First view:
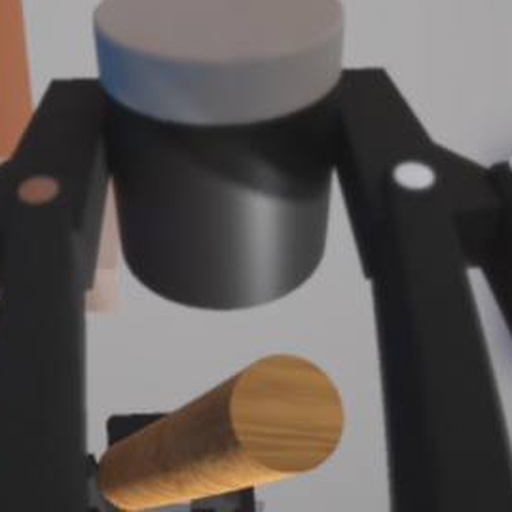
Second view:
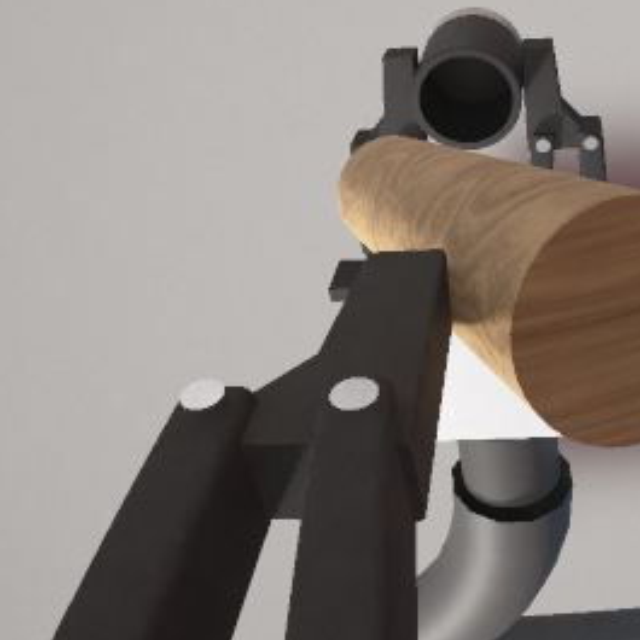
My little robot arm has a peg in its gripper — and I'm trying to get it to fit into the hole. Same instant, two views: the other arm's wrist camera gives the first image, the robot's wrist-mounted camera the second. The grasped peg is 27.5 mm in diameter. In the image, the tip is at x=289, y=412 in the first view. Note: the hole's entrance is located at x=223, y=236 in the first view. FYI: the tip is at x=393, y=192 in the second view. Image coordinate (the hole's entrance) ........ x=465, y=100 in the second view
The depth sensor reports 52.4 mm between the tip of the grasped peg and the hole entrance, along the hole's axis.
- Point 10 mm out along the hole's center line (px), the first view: x=223, y=280
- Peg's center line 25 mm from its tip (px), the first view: x=241, y=433
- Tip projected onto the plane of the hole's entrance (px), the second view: x=419, y=105
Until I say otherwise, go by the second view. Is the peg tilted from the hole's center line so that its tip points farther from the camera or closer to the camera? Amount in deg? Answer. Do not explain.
27 degrees farther
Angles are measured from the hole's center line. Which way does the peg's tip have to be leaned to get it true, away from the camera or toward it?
Toward
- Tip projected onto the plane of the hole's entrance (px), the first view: x=308, y=235
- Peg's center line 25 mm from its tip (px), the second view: x=417, y=205
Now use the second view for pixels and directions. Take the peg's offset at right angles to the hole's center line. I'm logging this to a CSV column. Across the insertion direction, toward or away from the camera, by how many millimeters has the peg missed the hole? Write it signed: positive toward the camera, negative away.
-5.0
